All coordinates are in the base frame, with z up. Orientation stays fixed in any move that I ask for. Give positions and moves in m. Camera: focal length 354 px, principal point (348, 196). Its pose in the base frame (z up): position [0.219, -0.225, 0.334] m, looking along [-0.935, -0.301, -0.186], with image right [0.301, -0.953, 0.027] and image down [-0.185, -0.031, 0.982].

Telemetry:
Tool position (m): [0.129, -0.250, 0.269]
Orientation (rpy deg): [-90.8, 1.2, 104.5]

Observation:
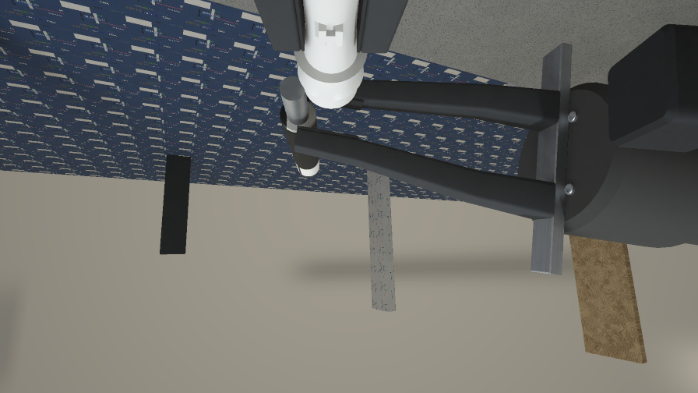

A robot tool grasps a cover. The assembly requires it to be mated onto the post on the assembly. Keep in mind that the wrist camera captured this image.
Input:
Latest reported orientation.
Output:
[-90.8, 1.2, 104.5]
